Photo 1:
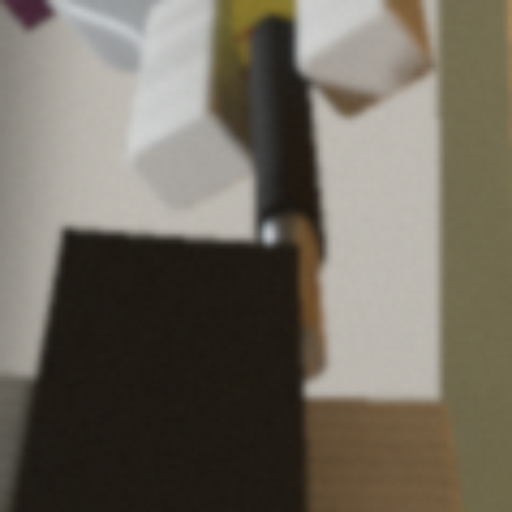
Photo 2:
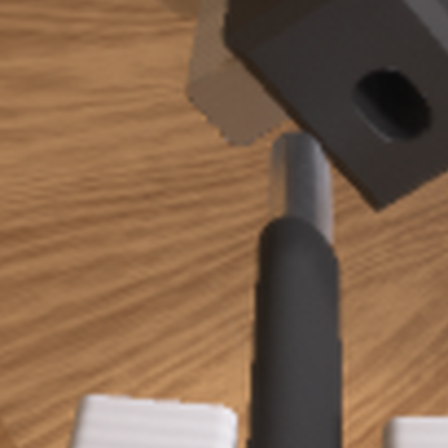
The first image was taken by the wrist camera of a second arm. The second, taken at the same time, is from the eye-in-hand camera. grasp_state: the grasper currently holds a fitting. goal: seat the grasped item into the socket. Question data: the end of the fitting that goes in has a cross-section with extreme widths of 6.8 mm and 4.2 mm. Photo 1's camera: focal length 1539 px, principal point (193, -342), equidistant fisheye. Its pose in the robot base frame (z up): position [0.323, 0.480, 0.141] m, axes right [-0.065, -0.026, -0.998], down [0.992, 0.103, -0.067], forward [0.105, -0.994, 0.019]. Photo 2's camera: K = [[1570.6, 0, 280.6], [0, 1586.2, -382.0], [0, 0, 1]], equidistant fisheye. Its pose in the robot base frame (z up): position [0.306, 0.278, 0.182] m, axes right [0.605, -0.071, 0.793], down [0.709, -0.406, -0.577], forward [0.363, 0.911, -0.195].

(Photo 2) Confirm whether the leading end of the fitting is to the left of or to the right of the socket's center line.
Left

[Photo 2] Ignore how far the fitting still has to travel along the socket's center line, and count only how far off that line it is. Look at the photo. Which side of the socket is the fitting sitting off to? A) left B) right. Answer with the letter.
A

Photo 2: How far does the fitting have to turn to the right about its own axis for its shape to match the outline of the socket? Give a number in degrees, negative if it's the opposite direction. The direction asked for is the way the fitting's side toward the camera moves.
-16

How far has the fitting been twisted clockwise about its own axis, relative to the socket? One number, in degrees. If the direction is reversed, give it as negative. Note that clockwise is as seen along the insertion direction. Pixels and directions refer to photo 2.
16

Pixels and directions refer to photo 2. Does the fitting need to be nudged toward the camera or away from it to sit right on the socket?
Toward it

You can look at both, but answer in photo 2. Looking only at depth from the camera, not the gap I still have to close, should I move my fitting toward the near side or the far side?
Toward the near side.

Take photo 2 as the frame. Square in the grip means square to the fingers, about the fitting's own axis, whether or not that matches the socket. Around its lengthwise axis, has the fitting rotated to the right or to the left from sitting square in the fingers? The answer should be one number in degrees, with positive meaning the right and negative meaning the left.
-23

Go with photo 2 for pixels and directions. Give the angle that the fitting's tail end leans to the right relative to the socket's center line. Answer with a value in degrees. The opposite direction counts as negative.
1

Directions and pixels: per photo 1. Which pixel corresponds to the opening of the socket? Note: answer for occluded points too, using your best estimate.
(172, 351)

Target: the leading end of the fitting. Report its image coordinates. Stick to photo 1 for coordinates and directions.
(298, 354)

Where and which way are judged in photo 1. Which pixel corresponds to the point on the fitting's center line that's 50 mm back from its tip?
(277, 34)

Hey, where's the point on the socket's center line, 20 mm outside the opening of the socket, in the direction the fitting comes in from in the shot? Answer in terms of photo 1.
(184, 198)

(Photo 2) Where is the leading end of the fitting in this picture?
(301, 160)

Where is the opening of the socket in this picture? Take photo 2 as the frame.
(392, 106)

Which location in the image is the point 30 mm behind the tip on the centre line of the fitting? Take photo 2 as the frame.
(296, 398)

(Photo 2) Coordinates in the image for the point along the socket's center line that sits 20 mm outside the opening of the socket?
(397, 252)

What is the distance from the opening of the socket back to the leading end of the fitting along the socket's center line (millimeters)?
0.2 mm

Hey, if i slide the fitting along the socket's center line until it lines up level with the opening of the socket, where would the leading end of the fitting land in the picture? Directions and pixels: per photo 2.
(301, 159)

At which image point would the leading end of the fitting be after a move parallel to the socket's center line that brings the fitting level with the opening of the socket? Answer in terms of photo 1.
(298, 355)
